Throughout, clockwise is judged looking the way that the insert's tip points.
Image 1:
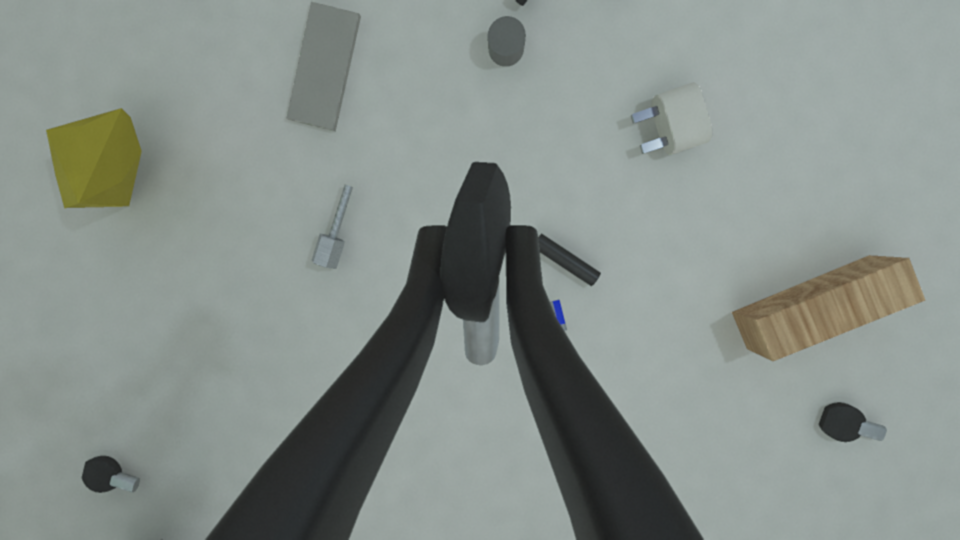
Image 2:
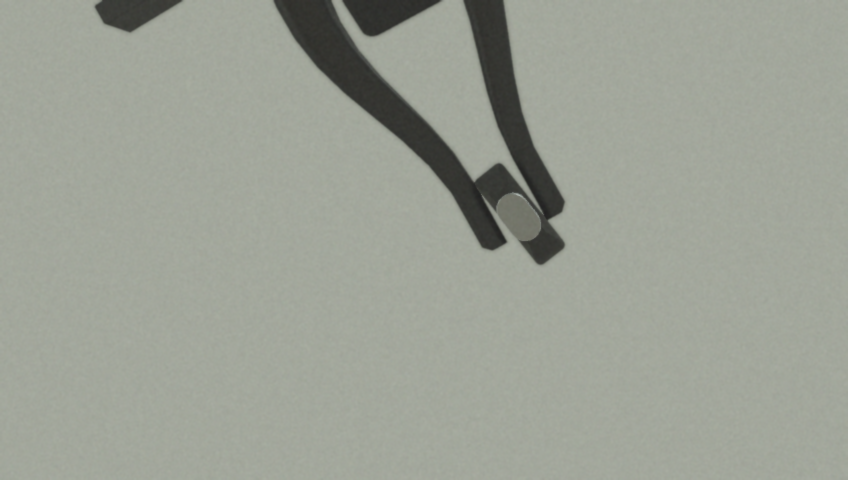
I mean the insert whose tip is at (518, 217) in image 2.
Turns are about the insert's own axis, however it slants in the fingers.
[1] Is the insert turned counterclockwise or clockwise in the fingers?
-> Clockwise
